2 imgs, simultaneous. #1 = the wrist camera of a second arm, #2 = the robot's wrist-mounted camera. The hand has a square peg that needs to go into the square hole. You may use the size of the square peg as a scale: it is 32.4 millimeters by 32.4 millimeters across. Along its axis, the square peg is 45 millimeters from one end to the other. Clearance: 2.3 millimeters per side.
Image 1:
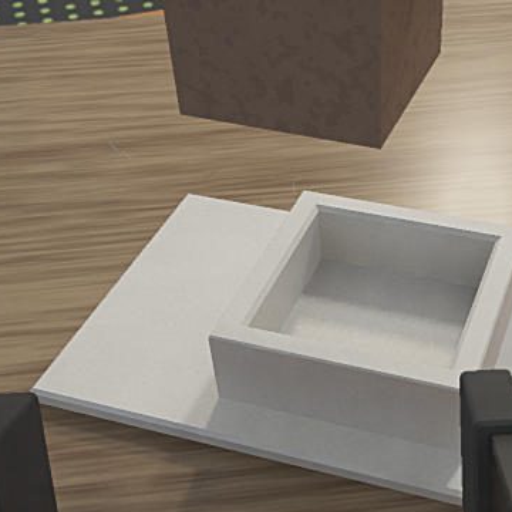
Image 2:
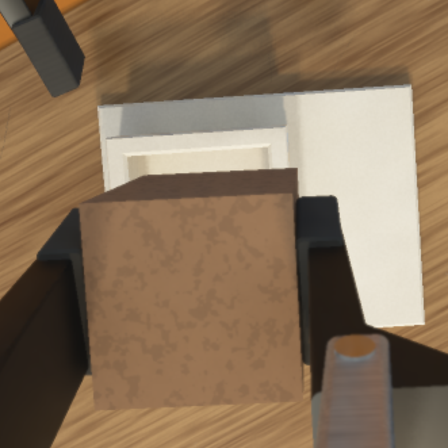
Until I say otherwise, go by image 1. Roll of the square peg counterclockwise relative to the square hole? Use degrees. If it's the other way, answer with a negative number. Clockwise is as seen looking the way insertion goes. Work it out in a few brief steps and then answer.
Across its leading end, its midline runs from [225, 67] to [413, 97]
Matched to the square hole, that would run from [224, 68] to [413, 96]
So it's rolled about 1° clockwise
Answer: -1
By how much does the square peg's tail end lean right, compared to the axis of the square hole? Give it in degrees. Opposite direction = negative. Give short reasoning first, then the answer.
Leading end at [316, 81]
10 mm back along its center line: [313, 22]
If it were straight, that would be at [313, 22]
The difference has a component of 0.6 px right
At about 6.5 px/mm, that's 0.6 / 6.5 = 0.1 mm
Its tail end leans asin(0.1 / 10) = 1° that way, so its leading end points left
Answer: 1
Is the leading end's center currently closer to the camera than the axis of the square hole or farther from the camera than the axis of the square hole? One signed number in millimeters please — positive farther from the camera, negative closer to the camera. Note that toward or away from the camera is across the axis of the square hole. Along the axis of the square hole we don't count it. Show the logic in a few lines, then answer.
Leading end at [316, 81], square hole at [377, 278]
Gap along the axis ≈ 38.3 mm
Pushed straight in, it lands at [327, 268]
Its miss has a component of 12.2 px farther from the camera
Scale that way ≈ 3.36 px/mm
Offset = 12.2 / 3.36 = 3.6 mm
Answer: 3.6
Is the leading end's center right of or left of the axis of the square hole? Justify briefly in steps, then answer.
Leading end at [316, 81], square hole at [377, 278]
Gap along the axis ≈ 38.3 mm
Pushed straight in, it lands at [327, 268]
Its miss has a component of 49.2 px left
Scale that way ≈ 5.34 px/mm
Offset = 49.2 / 5.34 = 9.2 mm
Answer: left
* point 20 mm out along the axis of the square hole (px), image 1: [376, 188]
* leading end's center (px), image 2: [225, 247]
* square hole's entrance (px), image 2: [202, 221]
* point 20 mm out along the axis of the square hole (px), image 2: [191, 234]
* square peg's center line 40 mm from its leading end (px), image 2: [197, 294]
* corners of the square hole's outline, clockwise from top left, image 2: [126, 156], [267, 147], [277, 286], [138, 295]
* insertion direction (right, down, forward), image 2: [0.00, -0.08, 1.00]
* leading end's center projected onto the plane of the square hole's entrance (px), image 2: [240, 220]
